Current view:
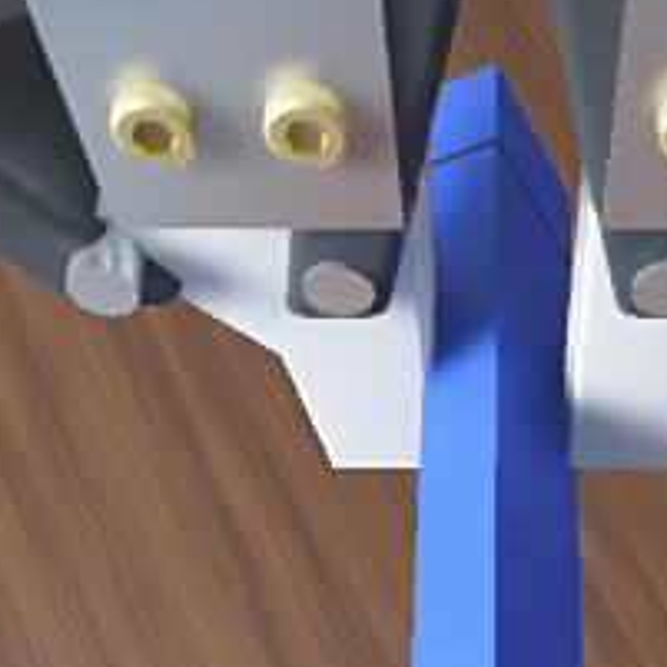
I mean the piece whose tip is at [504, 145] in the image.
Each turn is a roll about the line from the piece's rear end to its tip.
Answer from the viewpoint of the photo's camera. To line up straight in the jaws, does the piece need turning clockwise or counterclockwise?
clockwise
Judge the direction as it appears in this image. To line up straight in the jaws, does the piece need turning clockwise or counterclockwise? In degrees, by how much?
clockwise, 25 deg
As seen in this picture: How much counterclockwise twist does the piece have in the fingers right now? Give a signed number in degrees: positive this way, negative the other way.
25
